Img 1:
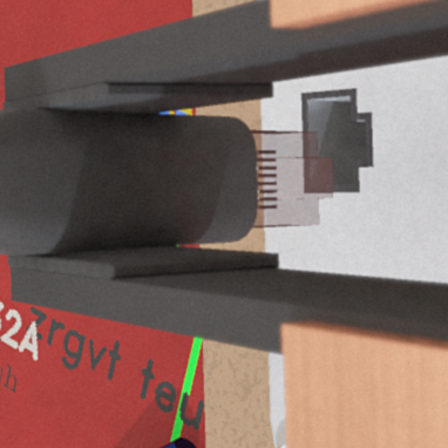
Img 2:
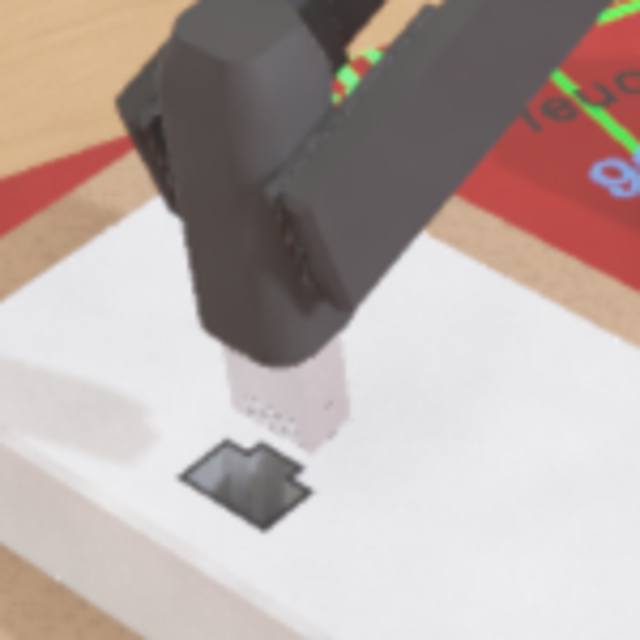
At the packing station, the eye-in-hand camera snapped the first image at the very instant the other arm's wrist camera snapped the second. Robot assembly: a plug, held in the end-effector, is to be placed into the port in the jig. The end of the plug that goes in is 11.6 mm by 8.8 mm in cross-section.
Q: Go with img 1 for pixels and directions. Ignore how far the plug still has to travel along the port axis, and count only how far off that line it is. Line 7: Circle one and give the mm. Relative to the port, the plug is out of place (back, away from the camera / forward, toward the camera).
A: Forward, toward the camera, 3 mm
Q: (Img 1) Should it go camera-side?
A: No.
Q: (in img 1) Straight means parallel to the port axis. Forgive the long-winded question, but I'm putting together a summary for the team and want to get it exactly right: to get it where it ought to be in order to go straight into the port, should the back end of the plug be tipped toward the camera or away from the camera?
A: Toward
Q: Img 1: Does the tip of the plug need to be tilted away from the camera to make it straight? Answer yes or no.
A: yes
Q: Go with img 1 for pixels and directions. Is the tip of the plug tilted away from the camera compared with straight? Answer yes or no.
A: no
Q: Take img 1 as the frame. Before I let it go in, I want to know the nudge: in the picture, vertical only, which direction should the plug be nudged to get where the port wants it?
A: Up
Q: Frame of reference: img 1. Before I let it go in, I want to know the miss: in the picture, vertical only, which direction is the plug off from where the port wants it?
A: Down
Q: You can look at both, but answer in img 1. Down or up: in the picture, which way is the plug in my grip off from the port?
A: down
